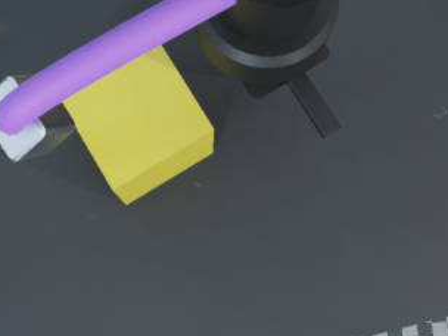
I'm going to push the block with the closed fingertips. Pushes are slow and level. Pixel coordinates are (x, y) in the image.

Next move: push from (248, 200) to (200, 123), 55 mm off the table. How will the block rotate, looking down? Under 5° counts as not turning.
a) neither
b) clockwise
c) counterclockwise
c

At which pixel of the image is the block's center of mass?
(139, 125)

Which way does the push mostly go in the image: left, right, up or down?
up
